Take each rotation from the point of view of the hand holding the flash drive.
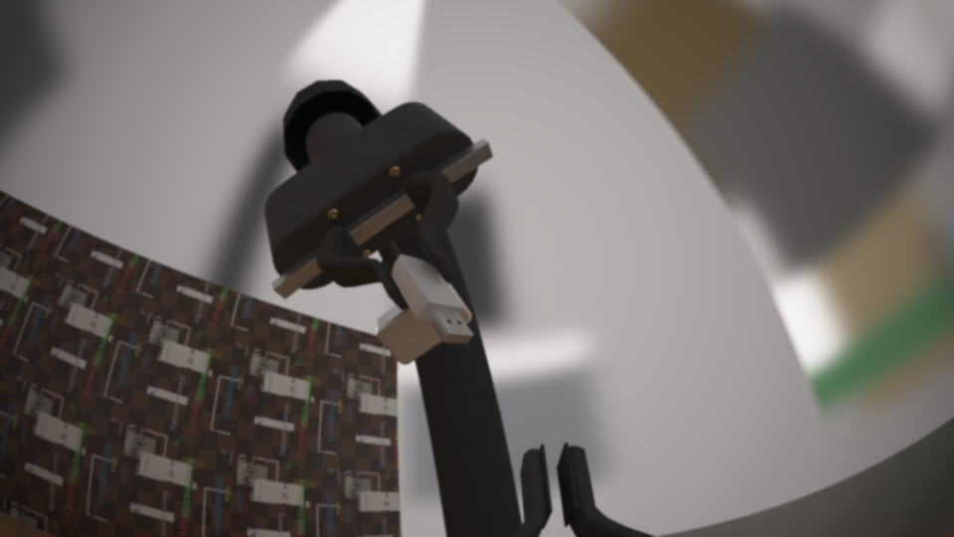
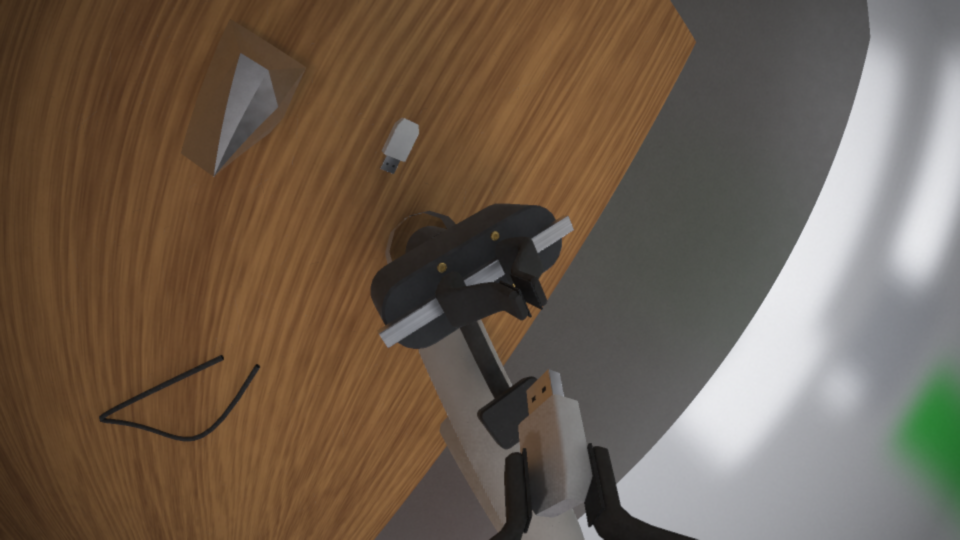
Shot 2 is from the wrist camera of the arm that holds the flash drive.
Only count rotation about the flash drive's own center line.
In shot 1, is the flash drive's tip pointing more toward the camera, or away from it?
Toward
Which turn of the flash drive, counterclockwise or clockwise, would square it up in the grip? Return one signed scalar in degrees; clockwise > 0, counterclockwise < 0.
-30
